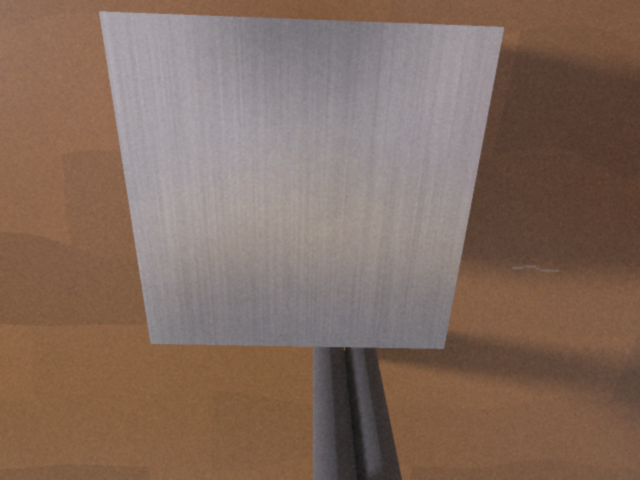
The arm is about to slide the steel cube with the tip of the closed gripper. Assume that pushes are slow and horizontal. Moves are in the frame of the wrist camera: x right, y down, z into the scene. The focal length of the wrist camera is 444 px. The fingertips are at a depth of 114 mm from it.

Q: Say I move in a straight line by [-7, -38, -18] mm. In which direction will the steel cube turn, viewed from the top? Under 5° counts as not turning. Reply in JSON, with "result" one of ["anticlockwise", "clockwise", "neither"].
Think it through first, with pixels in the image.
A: The push goes from [343, 353] to [316, 198].
In the image, it goes mostly up.
The center of mass is at [303, 164]. Projected to the push's height, it's at [305, 145].
The push's line passes through the center of mass.
Pushing up, through the center of mass, slides it with almost no turn.
Answer: {"result": "neither"}

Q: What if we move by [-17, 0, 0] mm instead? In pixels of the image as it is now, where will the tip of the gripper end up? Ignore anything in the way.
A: [277, 353]

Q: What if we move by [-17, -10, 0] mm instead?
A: [277, 314]
